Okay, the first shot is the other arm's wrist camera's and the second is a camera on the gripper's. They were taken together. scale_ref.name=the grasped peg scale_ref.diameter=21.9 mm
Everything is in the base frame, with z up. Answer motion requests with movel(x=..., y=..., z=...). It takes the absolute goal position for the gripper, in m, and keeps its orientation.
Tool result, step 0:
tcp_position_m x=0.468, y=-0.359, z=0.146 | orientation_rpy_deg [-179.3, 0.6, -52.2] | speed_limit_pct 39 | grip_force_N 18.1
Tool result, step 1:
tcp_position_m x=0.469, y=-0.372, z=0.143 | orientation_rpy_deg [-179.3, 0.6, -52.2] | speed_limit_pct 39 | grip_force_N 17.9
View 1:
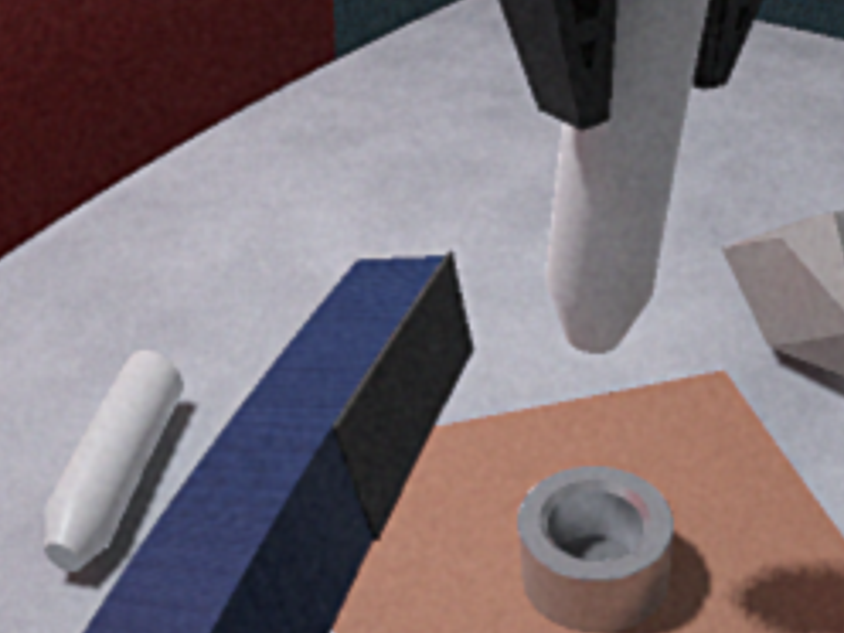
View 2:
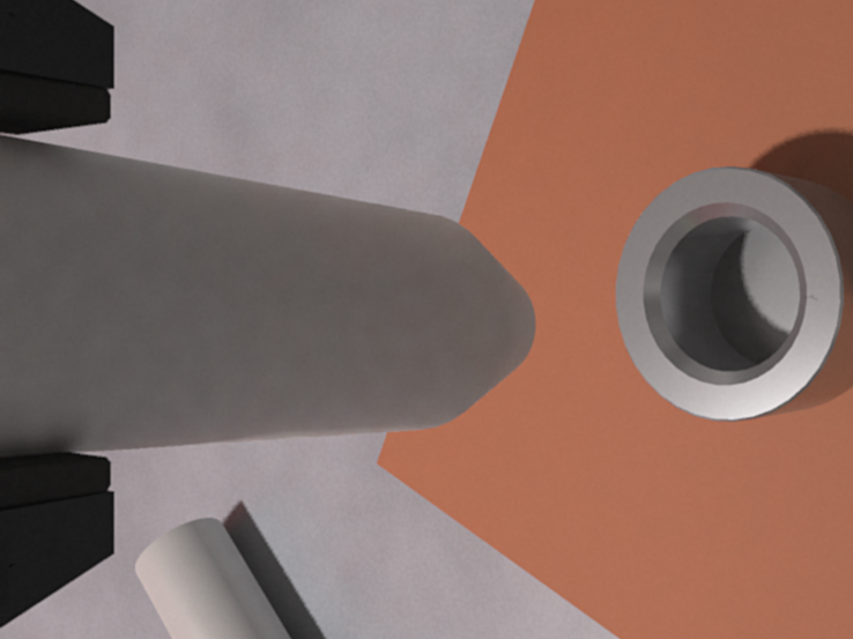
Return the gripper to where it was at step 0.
movel(x=0.468, y=-0.359, z=0.146)

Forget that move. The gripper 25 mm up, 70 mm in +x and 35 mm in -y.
movel(x=0.539, y=-0.407, z=0.168)
